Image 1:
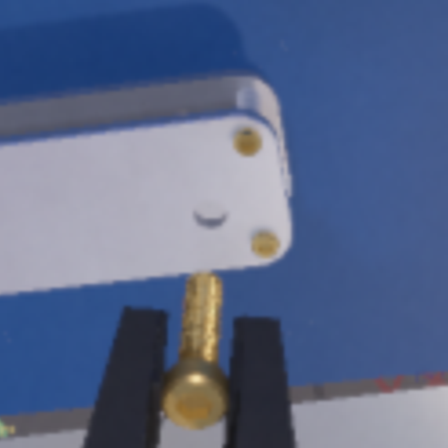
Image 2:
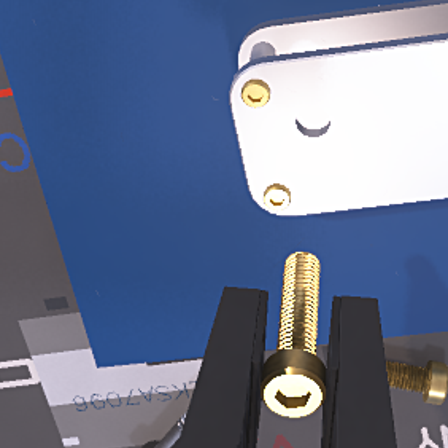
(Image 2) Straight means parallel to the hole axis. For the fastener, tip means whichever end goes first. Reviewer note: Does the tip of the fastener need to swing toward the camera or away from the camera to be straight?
The tip needs to swing 3° away from the camera.

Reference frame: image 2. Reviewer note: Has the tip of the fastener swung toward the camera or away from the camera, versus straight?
The tip has swung 3° toward the camera.

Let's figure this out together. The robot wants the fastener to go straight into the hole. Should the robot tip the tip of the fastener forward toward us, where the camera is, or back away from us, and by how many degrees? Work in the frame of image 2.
Back away from us, 3 degrees.

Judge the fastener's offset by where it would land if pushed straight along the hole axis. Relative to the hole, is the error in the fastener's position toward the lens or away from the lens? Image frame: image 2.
Away from the lens
